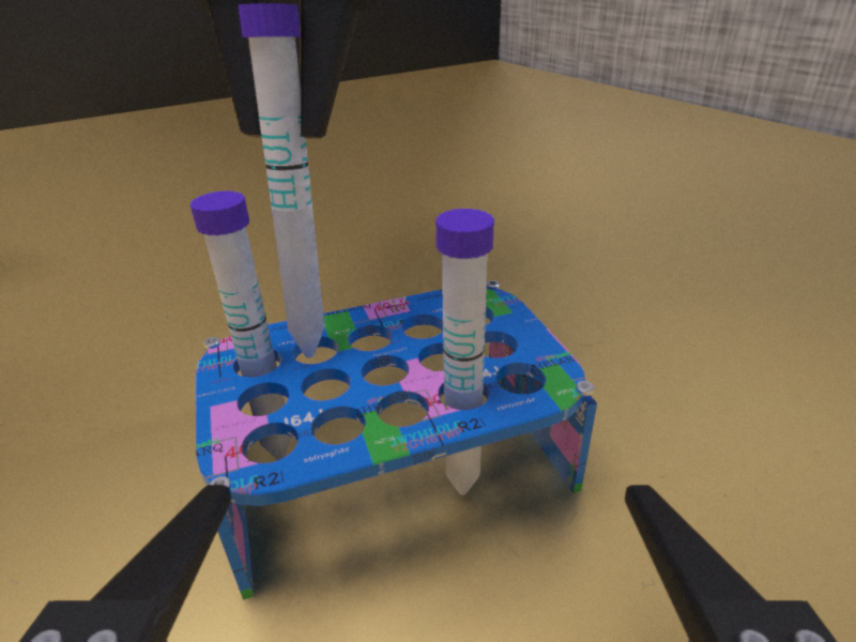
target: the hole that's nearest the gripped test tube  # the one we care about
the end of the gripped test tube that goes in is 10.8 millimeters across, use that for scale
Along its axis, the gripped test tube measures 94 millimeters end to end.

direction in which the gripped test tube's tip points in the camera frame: [0.01, 0.90, 0.44]
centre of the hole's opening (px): (315, 349)
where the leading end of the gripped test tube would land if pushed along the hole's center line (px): (310, 358)
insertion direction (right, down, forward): [0.03, 0.83, 0.56]

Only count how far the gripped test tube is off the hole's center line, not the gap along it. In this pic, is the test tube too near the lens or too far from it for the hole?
Too near

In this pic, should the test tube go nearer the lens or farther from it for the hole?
Farther
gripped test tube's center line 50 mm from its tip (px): (290, 192)
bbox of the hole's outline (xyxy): [292, 336, 338, 363]

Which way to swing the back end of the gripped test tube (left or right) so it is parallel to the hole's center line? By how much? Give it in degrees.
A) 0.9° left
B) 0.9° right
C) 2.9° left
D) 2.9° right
C

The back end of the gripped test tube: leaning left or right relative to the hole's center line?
right
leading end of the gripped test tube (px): (309, 355)

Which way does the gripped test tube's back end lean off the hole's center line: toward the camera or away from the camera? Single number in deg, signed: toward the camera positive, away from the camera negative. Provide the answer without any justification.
-7.1

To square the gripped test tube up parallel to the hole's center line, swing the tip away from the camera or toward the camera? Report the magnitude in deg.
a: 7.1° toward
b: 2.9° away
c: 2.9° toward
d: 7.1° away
d
